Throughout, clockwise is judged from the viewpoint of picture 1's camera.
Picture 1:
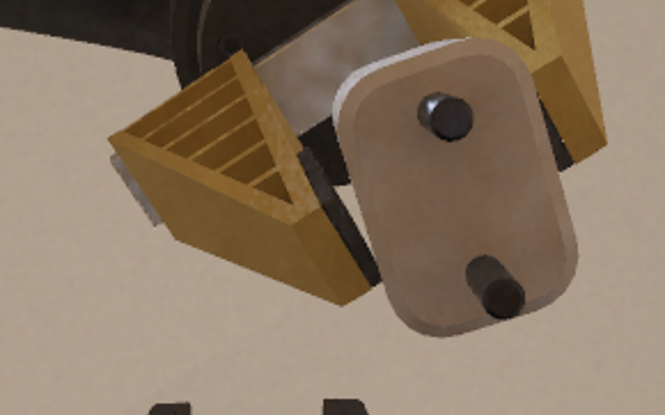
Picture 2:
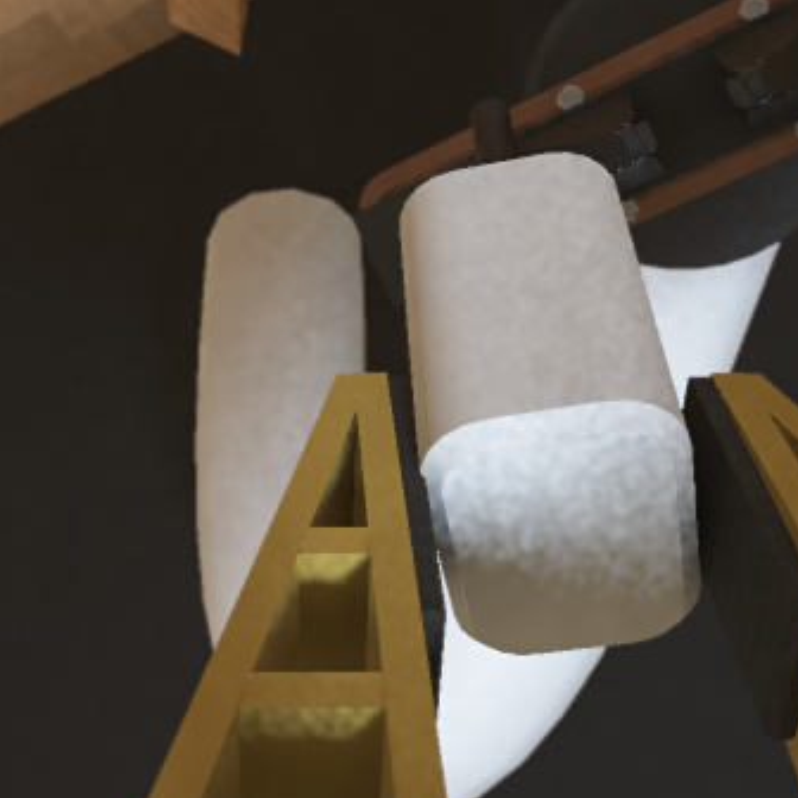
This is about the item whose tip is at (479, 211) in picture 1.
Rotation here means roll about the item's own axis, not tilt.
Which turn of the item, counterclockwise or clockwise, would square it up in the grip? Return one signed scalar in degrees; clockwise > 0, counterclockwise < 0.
-13.7
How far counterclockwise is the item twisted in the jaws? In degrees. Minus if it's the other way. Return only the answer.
-13.7
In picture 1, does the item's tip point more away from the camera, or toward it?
Toward
